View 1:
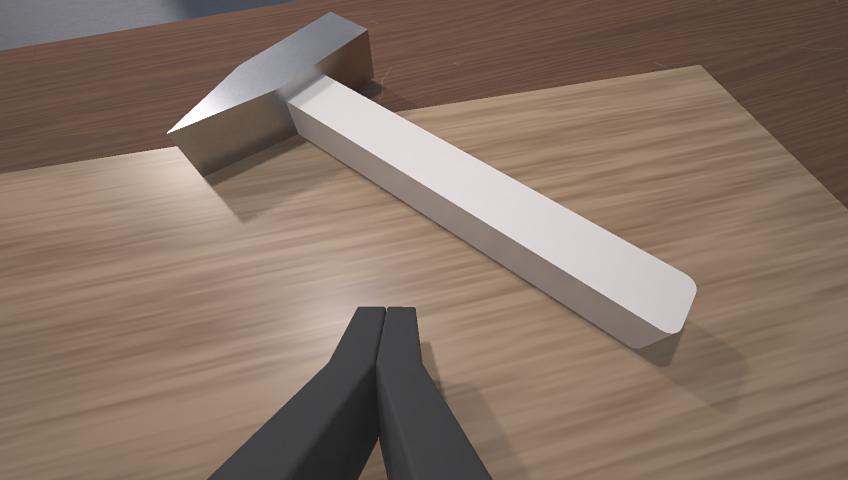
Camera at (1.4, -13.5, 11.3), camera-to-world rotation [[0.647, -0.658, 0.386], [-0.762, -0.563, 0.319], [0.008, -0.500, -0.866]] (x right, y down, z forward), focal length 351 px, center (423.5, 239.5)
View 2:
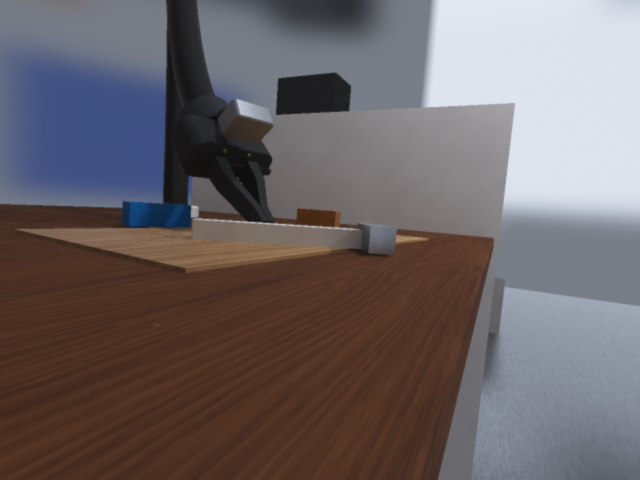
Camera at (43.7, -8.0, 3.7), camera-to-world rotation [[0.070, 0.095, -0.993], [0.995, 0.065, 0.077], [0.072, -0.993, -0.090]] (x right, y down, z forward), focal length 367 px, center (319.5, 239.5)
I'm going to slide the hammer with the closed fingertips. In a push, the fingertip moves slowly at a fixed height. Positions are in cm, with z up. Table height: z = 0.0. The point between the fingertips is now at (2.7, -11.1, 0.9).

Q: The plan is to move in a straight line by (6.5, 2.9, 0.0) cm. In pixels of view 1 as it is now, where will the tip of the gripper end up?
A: (448, 165)

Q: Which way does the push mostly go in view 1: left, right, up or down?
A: up

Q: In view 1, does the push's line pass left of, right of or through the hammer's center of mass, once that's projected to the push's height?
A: Right of it

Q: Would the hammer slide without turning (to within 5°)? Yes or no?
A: No

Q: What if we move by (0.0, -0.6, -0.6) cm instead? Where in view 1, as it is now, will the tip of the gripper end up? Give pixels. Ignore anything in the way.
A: (402, 358)

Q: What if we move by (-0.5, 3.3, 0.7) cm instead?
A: (292, 275)
